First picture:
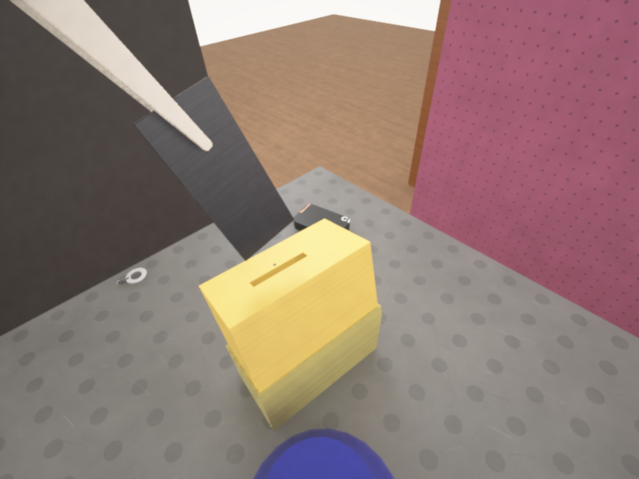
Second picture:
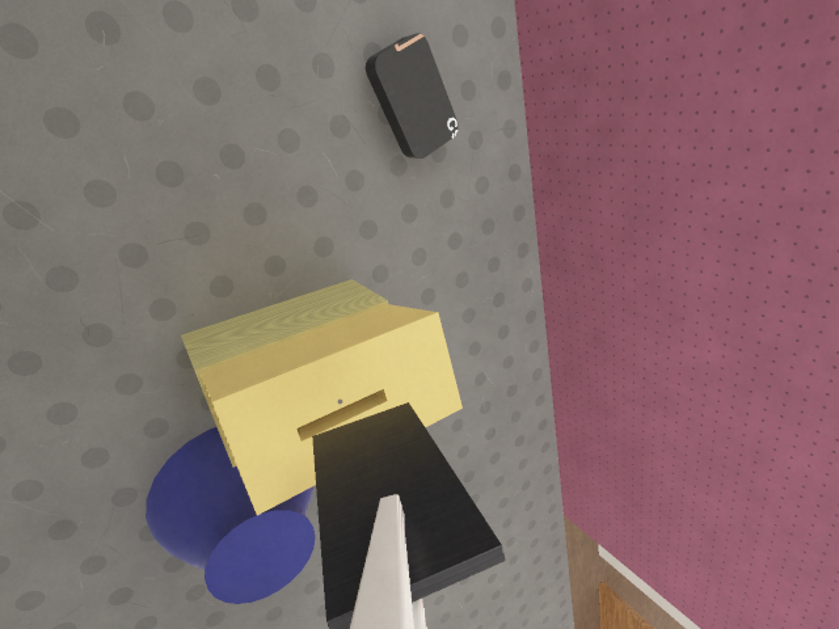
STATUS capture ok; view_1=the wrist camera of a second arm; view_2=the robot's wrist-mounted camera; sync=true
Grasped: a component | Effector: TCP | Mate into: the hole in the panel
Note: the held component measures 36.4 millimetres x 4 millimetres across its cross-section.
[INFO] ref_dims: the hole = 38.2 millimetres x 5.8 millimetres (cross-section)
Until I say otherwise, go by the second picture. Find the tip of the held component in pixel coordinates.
(363, 423)

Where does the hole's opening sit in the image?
(344, 414)

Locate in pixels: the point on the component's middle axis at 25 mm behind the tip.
(373, 454)

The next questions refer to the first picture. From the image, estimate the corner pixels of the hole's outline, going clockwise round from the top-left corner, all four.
(249, 282), (302, 252), (307, 255), (253, 287)

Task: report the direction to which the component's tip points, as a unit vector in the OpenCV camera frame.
[0.38, 0.68, 0.63]

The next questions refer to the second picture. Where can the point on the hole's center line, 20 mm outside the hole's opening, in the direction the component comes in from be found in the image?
(363, 428)

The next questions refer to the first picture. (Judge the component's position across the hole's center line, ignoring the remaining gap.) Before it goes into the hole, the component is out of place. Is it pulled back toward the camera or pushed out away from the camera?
Pushed out

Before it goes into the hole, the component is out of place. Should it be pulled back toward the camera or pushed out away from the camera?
Pulled back

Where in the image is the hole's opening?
(279, 268)

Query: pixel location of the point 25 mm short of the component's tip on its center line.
(246, 206)

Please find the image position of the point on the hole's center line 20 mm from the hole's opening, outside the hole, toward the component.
(270, 241)

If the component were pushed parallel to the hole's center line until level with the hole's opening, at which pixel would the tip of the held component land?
(278, 267)

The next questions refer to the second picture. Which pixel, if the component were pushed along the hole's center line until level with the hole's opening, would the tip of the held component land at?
(343, 408)

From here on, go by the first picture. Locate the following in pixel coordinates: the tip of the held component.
(269, 238)

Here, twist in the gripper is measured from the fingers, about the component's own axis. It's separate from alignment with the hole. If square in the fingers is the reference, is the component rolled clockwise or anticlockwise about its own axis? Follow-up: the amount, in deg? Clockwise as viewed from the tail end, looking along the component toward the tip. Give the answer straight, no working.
0°

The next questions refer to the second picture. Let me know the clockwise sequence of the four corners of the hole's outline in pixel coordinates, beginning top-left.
(296, 428), (383, 388), (387, 401), (301, 441)

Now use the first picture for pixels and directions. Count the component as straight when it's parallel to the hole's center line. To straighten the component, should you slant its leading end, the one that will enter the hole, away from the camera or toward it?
toward

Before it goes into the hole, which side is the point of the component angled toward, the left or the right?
It's angled toward the right.
